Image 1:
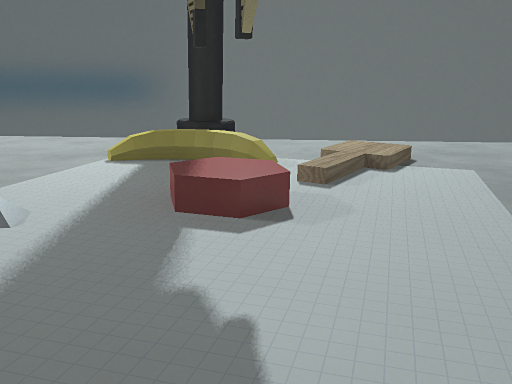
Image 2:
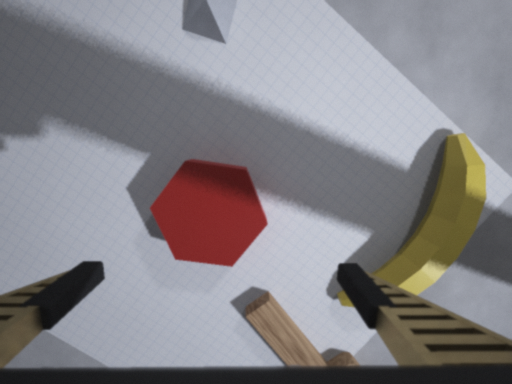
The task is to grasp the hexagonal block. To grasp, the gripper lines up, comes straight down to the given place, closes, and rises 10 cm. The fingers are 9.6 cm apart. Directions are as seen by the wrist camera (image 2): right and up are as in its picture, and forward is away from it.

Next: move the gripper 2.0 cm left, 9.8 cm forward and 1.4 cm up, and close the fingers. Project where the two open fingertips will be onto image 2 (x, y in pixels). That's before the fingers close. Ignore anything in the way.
(154, 214) and (272, 216)

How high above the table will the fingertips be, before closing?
0.9 cm

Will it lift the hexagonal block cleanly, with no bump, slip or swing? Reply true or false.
true
